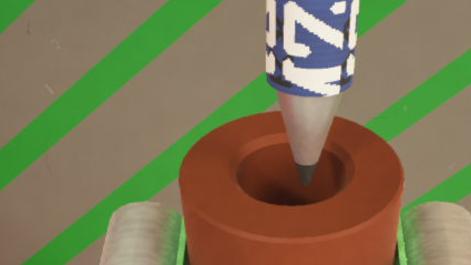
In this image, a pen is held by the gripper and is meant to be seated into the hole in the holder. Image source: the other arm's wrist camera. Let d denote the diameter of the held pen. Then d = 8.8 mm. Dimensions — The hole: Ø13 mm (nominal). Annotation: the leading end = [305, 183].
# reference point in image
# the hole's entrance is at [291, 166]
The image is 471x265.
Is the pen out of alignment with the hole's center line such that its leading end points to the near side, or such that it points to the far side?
Near side
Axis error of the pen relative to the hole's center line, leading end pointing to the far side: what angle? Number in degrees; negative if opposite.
-4.9
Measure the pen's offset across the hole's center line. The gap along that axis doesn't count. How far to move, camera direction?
3.5 mm away from the camera.
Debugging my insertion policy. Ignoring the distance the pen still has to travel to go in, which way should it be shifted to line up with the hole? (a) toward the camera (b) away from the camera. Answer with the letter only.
b
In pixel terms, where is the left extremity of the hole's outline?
[235, 166]
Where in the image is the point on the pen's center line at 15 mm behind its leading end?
[310, 54]
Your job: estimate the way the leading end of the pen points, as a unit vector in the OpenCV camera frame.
[-0.02, 0.80, 0.59]
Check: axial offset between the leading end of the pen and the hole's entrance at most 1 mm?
Yes
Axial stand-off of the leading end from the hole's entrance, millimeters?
0.2 mm
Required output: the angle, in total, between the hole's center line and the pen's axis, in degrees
5.1°
